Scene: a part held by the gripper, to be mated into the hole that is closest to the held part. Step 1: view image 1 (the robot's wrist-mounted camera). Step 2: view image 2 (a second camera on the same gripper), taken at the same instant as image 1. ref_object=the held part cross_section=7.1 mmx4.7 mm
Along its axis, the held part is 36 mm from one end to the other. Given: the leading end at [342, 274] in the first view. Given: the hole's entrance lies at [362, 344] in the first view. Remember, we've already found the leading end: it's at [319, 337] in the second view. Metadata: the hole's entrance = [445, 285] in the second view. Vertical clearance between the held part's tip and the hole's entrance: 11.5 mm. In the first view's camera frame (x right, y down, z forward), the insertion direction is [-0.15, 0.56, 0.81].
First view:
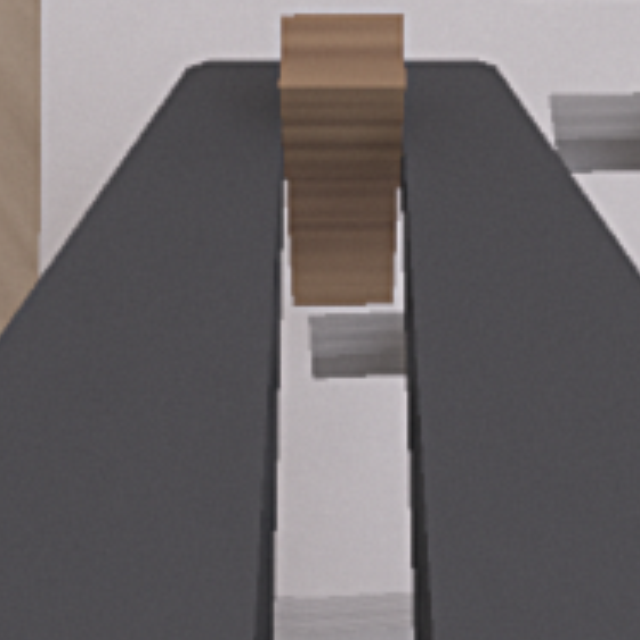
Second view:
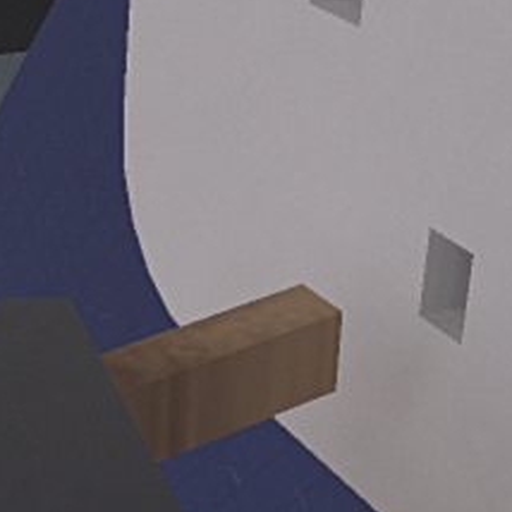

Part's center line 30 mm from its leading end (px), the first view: [342, 93]
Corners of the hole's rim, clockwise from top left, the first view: [308, 314], [410, 310], [416, 374], [312, 379]
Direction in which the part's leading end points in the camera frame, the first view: [-0.08, 0.47, 0.88]
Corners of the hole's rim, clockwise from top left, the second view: [429, 226], [473, 254], [461, 345], [418, 315]
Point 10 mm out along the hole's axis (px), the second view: [338, 306]
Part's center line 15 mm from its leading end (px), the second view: [155, 398]
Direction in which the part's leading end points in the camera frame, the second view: [0.86, -0.23, 0.45]
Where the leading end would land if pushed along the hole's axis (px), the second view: [441, 312]
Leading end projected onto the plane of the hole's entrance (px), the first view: [331, 345]
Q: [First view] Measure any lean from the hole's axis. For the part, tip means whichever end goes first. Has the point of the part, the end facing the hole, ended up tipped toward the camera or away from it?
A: Away from it
